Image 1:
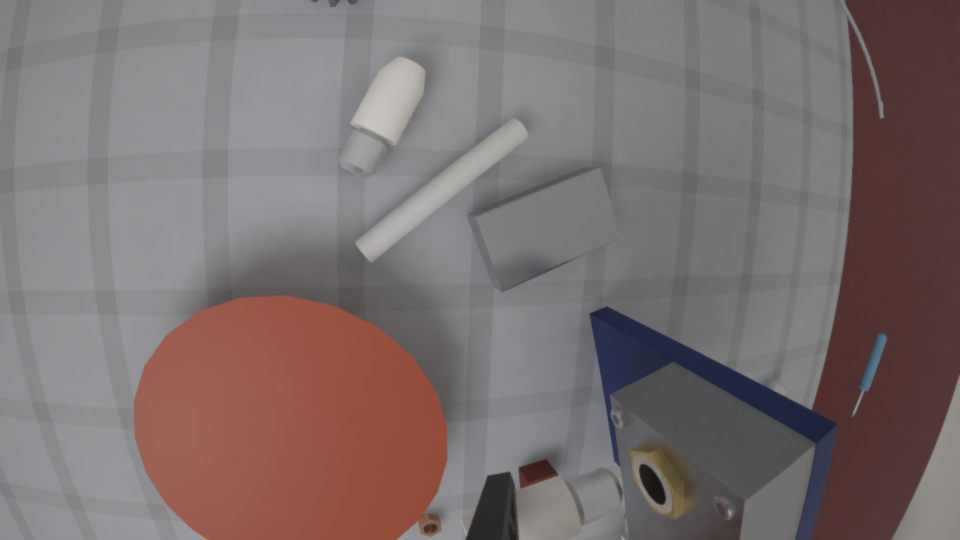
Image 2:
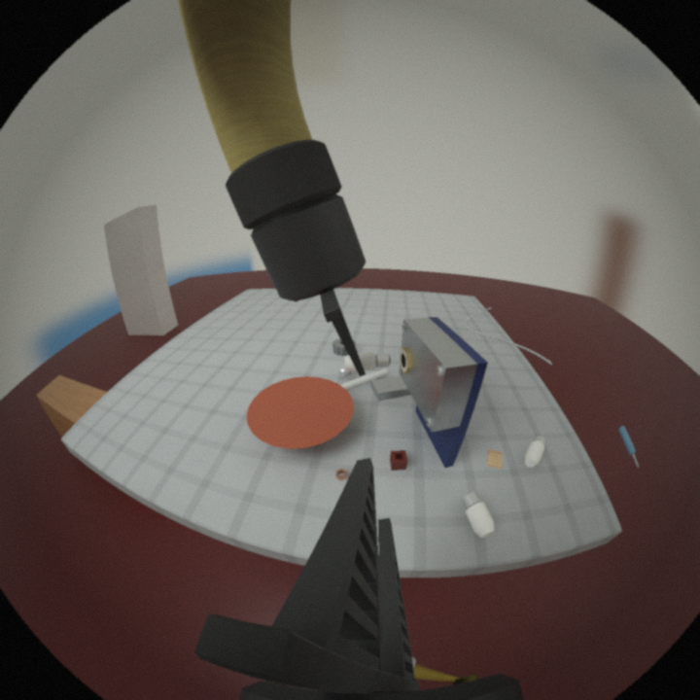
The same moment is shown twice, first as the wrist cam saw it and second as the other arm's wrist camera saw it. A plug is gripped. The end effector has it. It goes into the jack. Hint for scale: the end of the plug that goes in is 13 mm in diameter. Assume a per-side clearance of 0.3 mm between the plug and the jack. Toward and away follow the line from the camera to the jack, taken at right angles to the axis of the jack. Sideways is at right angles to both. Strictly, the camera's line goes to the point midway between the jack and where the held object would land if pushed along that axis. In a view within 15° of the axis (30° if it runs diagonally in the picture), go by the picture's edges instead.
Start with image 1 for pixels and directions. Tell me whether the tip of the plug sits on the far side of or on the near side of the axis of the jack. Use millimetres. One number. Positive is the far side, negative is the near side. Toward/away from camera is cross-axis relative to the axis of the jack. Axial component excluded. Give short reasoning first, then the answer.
Image 1: tip at [614, 486], jack at [652, 484]
Image 2: tip at [389, 359], jack at [403, 360]
Let g be the gap along the axis, d the offset away from image 1's camera, and s the offset downward in image 1
s ≈ -4.6 mm
In image 1 it looks 8.9 mm out along the axis: 0.93 g + 0.36 d + 0.01 s = 8.9
In image 2 it looks -2.1 mm across the axis (down is positive): 0.96 d - 0.29 s = -2.1
Solving: g = 11.0 mm, d = -3.6 mm
Final answer: -3.6
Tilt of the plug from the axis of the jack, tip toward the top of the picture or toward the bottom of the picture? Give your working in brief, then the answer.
Tip at [614, 486]
20 mm back along its center line: [545, 513]
If it were straight, that would be at [547, 519]
The difference has a component of 6.2 px toward the top of the picture
At about 3.75 px/mm, that's 6.2 / 3.75 = 1.7 mm
Its rear end leans asin(1.7 / 20) = 5° that way, so its tip points toward the bottom of the picture
Final answer: Down
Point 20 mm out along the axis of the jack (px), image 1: [589, 518]
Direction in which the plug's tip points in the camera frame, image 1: [0.95, -0.23, 0.21]
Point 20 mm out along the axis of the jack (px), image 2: [381, 362]
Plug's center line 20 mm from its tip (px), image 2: [367, 361]
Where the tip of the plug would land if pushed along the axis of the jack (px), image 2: [401, 358]
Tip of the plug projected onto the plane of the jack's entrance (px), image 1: [648, 468]
